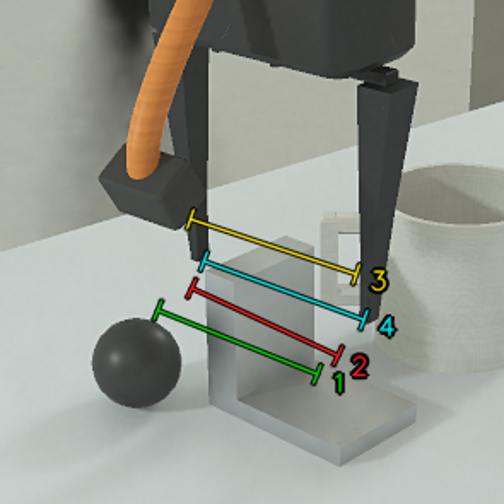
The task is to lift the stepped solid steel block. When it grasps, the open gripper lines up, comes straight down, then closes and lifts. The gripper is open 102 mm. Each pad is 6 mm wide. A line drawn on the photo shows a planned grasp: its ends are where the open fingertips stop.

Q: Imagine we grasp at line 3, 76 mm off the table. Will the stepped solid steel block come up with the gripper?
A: No.
